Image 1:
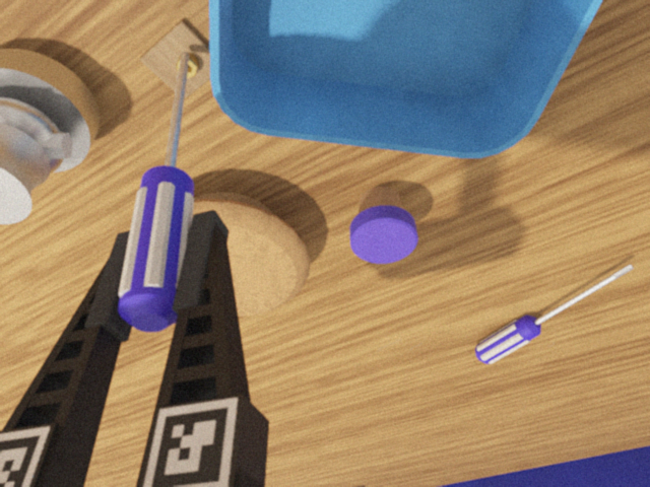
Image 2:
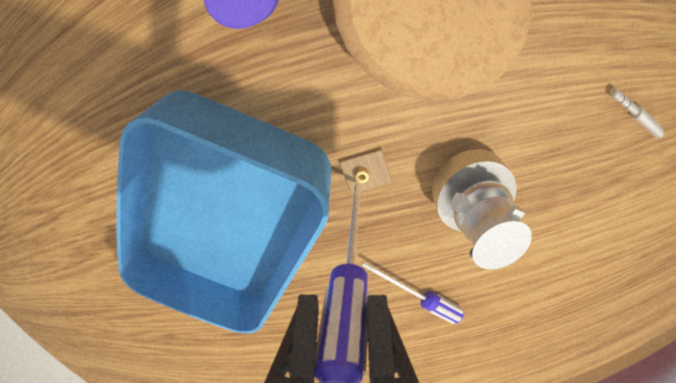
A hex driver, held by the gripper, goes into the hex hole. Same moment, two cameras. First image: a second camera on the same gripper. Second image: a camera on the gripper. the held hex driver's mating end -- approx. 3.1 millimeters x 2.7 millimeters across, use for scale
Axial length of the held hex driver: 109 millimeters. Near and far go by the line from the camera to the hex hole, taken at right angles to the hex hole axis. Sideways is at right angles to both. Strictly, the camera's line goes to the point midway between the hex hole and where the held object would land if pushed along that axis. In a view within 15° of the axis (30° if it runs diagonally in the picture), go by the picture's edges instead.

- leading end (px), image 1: (185,55)
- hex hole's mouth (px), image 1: (186,68)
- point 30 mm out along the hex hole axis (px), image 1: (170,118)
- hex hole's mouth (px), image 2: (362,177)
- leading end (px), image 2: (357,185)
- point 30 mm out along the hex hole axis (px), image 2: (365,213)
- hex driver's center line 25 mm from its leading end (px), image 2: (355,213)
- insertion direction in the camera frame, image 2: [0.02, -0.57, 0.82]
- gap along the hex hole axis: 0 mm
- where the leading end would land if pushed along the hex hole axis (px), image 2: (357,185)
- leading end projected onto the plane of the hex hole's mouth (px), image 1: (185,54)

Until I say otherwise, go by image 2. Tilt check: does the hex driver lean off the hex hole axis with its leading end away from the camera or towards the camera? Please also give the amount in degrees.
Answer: 4° away

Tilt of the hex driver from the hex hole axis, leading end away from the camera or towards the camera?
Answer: away

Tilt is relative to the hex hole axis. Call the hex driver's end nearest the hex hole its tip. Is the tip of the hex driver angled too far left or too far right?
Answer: Too far right

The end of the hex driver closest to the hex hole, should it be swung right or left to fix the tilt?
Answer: It should be swung left.

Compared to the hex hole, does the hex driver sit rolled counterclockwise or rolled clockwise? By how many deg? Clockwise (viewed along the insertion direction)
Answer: Unclear from this view: somewhere between 20° clockwise and 10° counterclockwise. I'd look again from closer, or from another side.

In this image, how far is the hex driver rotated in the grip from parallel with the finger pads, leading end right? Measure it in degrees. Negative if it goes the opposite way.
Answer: 5

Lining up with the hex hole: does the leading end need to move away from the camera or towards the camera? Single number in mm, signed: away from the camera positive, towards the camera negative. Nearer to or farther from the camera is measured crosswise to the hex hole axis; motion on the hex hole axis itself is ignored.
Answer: -5

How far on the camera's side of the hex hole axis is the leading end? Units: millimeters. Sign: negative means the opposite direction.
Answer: -5
